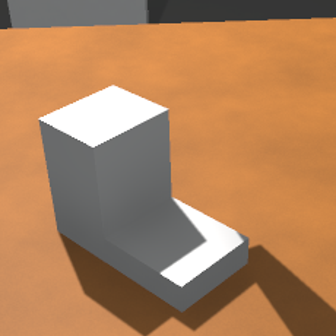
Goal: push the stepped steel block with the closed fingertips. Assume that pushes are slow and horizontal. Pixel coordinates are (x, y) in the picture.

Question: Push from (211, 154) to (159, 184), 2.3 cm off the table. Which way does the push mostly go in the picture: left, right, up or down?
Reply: left

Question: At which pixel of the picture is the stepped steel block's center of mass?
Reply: (125, 191)

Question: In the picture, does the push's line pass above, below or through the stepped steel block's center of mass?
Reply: Below it

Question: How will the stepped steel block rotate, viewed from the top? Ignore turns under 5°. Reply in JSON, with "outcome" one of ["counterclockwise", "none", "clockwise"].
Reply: {"outcome": "clockwise"}
